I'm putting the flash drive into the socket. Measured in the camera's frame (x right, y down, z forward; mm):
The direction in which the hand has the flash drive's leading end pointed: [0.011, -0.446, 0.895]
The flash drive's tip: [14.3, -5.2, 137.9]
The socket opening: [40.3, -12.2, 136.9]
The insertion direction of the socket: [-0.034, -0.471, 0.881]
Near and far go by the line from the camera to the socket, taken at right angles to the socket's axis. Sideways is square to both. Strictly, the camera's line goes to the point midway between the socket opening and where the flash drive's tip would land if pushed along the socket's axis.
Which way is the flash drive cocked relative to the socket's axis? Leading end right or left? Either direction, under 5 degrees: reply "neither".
neither
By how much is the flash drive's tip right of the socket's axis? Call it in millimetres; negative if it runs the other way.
-26.0
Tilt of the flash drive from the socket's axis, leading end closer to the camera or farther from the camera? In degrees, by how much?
3 degrees farther
